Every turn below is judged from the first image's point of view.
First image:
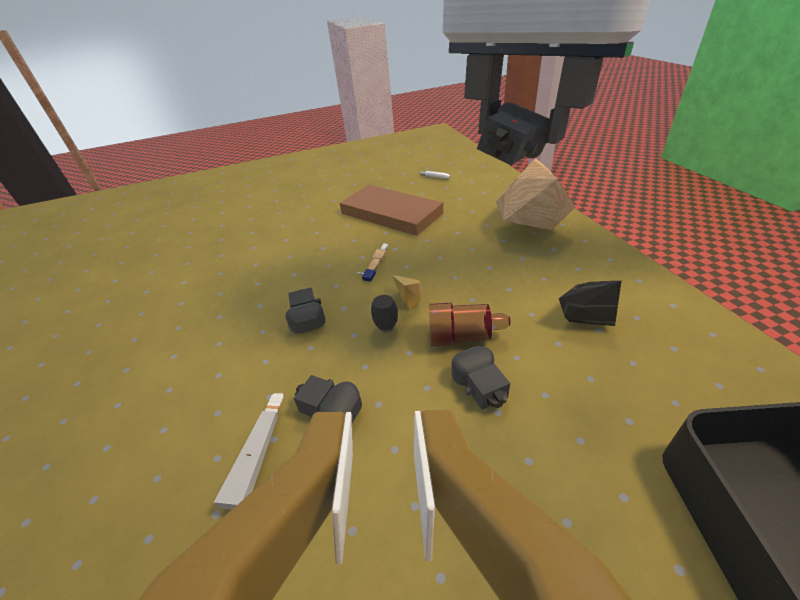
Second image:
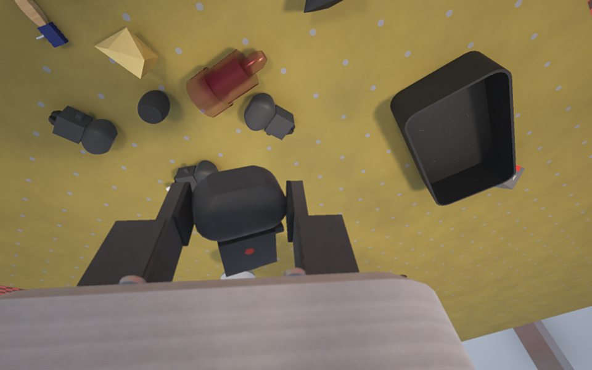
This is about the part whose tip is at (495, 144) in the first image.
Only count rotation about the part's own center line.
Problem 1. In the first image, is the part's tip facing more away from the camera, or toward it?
toward

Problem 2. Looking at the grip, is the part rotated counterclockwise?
no
